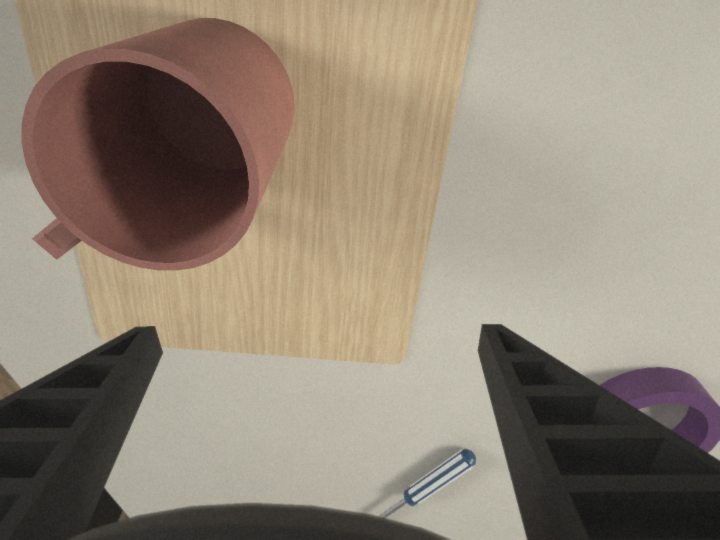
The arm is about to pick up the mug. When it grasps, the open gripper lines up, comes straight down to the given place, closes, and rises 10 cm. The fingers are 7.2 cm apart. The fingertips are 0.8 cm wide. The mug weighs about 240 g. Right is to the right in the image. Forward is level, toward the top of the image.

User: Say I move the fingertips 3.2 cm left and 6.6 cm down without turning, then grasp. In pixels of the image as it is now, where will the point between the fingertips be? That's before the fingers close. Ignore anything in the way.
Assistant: [240, 211]

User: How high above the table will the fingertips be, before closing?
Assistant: 10.9 cm

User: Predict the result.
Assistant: The fingers miss it, and close on air.

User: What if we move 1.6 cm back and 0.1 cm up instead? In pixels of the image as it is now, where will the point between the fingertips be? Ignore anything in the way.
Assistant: [321, 391]

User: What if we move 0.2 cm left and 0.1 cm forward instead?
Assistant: [308, 336]
